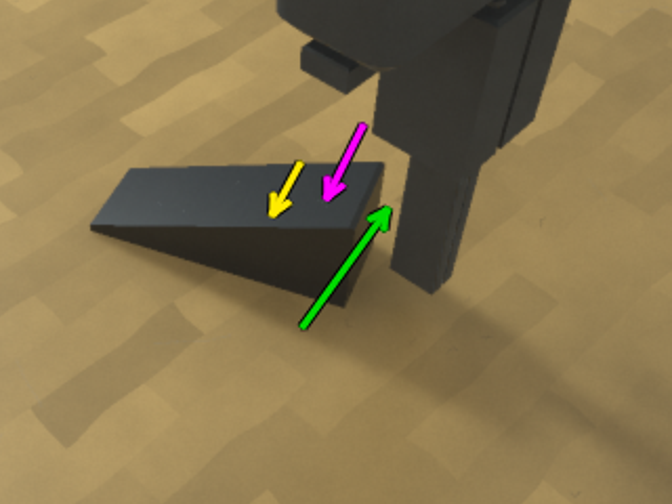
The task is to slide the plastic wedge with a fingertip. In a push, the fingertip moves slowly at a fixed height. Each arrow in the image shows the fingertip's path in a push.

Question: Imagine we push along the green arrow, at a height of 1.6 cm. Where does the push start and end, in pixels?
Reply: From (303, 326) to (386, 210)

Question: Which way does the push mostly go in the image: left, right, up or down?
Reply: up

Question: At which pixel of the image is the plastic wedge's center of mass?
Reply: (266, 221)

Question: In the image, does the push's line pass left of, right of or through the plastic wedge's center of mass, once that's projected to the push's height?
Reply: Right of it

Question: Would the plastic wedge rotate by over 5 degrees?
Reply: Yes
